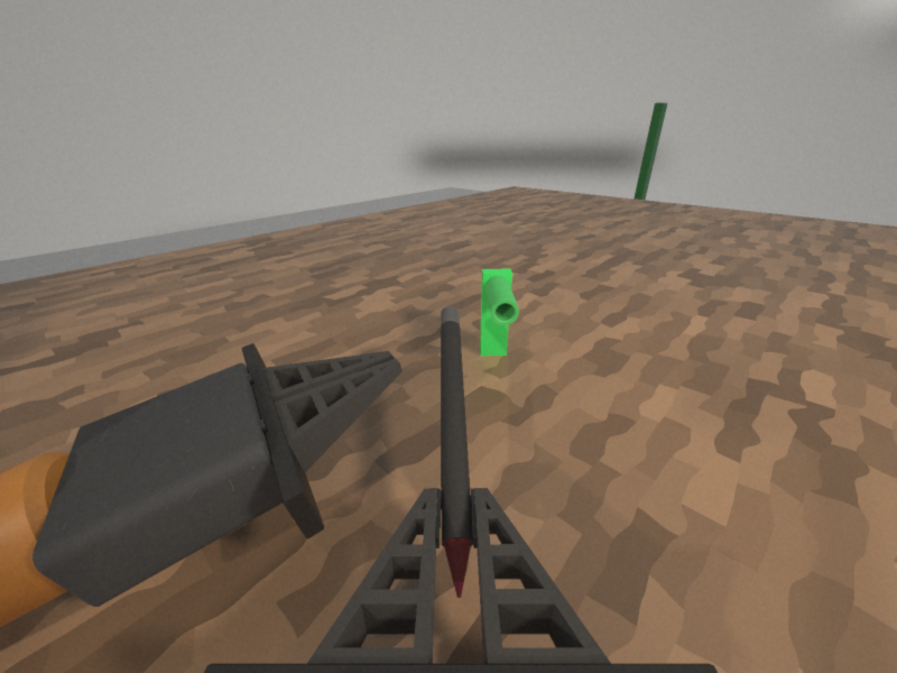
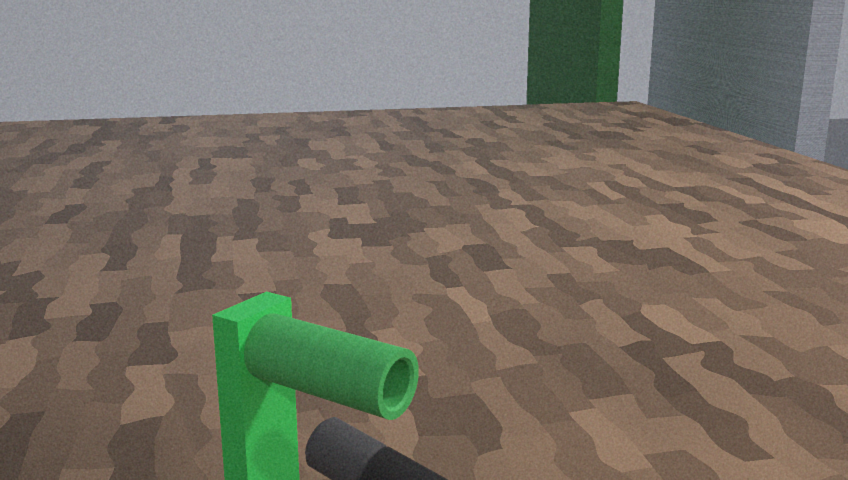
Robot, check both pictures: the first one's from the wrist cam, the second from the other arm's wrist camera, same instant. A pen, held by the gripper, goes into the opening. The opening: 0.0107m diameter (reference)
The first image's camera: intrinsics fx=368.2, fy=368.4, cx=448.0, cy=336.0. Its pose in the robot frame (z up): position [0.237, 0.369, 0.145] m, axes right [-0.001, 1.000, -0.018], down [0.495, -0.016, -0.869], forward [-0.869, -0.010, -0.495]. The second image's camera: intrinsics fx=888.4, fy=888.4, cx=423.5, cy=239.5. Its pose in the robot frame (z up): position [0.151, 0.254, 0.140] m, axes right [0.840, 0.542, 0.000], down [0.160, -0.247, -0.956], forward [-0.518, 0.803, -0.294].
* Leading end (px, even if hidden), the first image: x=449, y=312
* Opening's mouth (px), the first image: x=504, y=312
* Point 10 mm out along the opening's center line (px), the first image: x=507, y=321
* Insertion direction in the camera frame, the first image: [0.00, -0.50, 0.87]
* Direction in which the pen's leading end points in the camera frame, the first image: [-0.02, -0.67, 0.75]
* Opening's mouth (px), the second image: x=398, y=384
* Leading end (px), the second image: x=319, y=439
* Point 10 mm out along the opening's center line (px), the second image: x=437, y=395
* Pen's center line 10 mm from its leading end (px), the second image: x=361, y=464
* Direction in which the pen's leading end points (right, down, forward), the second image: [-0.83, -0.35, 0.43]
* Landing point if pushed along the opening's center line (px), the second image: x=307, y=435
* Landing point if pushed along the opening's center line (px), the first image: x=449, y=310
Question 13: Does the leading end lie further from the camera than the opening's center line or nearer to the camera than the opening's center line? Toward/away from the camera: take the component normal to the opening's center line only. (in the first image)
Nearer
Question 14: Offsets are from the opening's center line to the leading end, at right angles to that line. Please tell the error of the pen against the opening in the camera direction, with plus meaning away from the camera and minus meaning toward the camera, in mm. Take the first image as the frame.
-7.0 mm
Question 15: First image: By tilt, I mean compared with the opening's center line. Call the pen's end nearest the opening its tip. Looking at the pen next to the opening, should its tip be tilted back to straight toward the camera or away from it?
Its tip should be tilted back away from the camera.
